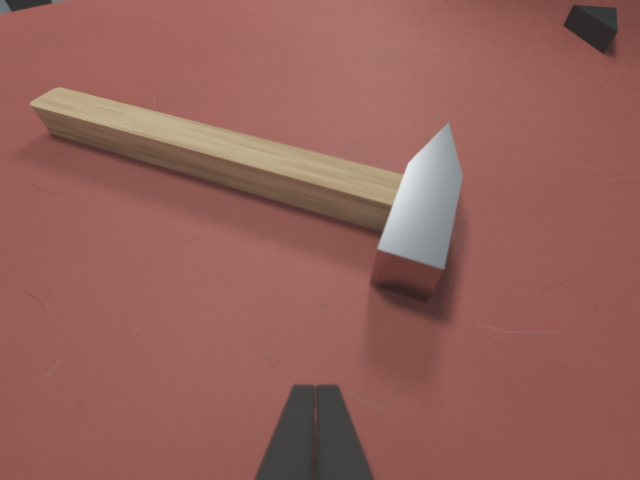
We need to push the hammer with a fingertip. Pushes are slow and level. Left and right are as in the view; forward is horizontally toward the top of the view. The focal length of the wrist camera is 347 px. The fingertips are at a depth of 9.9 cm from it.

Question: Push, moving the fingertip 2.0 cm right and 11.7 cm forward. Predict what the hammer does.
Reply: It slides, and turns clockwise by about 35° (seen from above).

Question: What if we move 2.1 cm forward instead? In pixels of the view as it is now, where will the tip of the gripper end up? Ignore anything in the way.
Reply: (316, 327)

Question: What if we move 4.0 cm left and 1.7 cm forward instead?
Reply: (189, 339)
